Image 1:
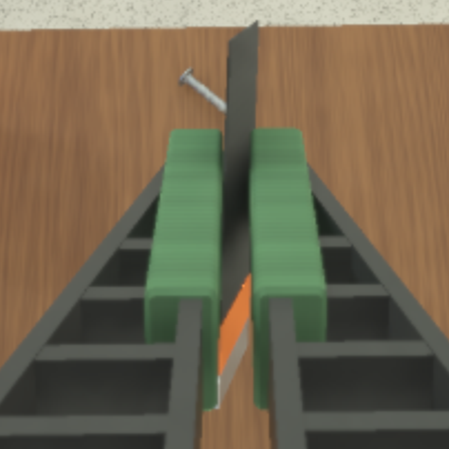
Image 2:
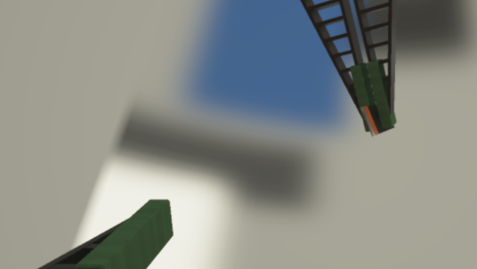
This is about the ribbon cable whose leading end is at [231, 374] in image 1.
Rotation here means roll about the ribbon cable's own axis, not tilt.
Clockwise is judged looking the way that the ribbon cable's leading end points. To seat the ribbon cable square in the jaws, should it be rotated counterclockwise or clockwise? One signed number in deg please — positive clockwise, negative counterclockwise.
-12

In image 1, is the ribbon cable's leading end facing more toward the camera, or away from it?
away

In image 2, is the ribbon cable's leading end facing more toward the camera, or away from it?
toward
